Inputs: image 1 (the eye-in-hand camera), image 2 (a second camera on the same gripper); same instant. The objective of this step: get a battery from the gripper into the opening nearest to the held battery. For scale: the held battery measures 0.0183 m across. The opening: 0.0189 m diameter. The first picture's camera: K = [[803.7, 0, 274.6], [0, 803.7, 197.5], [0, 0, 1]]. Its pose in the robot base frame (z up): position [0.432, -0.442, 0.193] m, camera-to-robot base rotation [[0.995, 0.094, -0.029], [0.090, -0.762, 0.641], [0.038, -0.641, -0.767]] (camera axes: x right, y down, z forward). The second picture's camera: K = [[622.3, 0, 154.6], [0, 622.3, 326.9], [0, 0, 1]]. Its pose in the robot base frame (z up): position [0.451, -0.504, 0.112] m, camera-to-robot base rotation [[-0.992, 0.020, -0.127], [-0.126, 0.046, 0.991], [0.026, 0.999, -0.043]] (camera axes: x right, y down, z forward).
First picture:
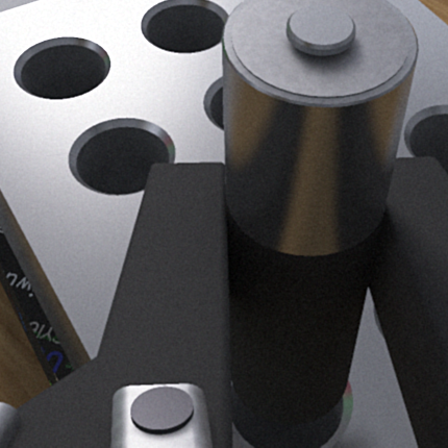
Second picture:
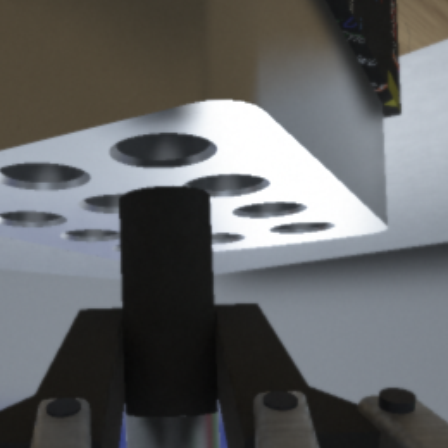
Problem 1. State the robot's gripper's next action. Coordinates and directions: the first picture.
It's lined up and straight, so guide it straight in.
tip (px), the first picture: (289,369)
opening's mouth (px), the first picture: (286,397)
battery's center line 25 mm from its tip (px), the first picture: (297,278)
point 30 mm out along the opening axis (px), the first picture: (297,296)
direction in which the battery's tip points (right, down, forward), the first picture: [-0.03, 0.64, 0.77]
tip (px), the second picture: (164,196)
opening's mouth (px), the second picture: (163,152)
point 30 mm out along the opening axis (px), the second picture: (167,301)
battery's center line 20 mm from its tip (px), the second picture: (167,296)
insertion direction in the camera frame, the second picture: [-0.03, -1.00, 0.04]
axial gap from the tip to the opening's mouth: 9 mm
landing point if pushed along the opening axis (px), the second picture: (163,152)
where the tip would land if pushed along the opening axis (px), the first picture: (286,396)
